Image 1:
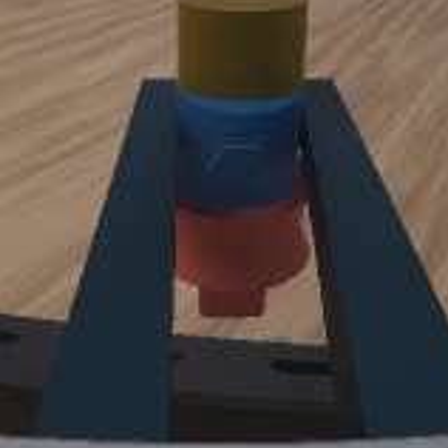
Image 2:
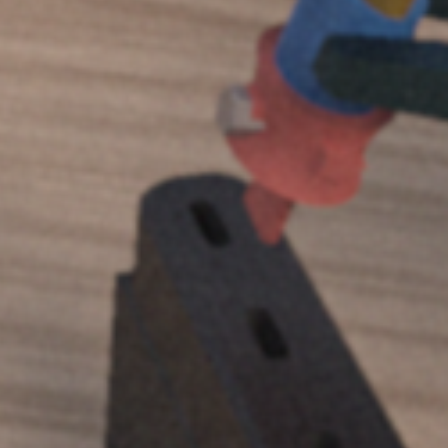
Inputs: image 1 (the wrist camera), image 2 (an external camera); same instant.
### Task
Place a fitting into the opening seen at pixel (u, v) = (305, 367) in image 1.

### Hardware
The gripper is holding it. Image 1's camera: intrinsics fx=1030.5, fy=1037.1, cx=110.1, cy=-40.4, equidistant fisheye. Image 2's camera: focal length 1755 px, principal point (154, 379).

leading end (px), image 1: (231, 312)
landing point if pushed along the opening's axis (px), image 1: (221, 368)
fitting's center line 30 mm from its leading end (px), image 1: (240, 91)
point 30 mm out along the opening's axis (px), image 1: (347, 140)
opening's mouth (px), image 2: (210, 223)
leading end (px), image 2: (260, 219)
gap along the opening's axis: 8 mm
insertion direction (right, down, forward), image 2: [-0.06, 0.75, 0.66]

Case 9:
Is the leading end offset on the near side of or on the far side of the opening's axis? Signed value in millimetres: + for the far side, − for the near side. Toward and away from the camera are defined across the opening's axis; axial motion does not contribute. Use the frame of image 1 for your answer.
-3
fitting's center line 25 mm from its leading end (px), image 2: (349, 27)

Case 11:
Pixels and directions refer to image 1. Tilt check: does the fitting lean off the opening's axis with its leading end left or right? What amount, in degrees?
right, 4 deg

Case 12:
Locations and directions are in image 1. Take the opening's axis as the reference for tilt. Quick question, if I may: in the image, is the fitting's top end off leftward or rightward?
It is off 4° leftward.
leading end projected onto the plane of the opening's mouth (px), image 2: (252, 278)

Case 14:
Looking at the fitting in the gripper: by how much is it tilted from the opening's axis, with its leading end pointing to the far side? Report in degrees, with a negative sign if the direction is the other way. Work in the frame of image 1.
14
